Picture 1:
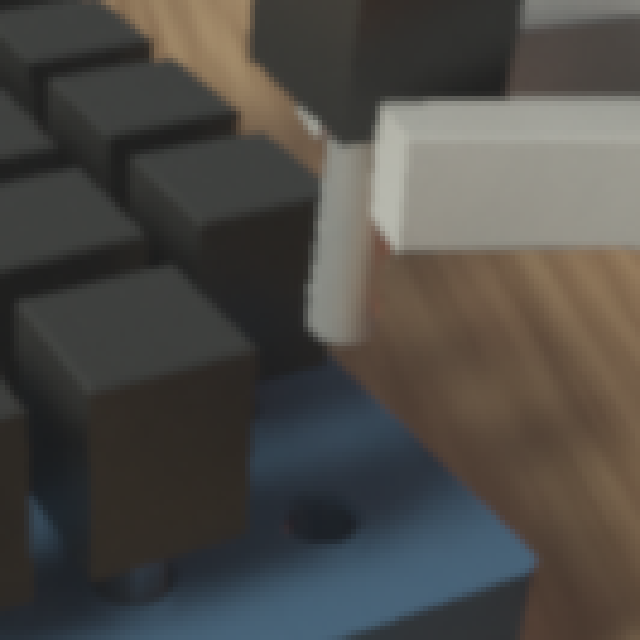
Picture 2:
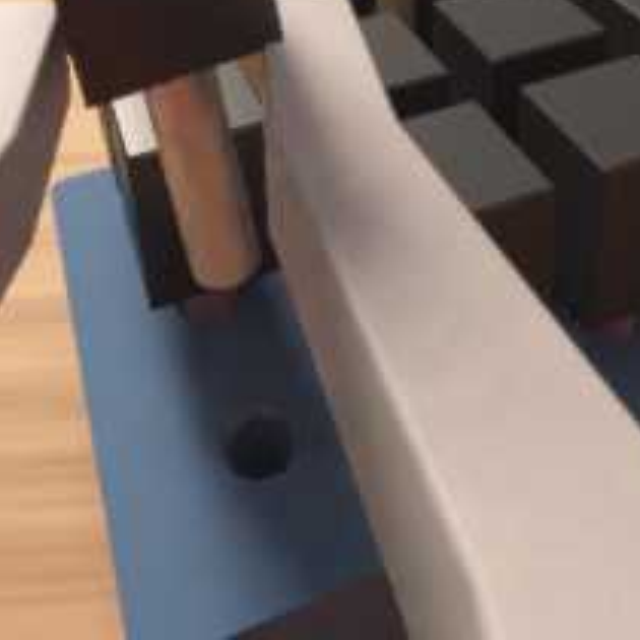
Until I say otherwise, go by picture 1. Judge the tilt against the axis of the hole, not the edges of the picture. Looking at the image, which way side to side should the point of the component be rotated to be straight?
Right
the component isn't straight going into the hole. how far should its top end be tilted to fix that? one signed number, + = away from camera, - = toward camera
+6°
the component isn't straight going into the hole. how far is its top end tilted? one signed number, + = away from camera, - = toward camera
-6°
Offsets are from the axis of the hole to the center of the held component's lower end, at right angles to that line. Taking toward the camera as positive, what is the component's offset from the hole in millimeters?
1.8 mm
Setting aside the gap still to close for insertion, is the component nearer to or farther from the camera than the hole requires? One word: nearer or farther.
nearer
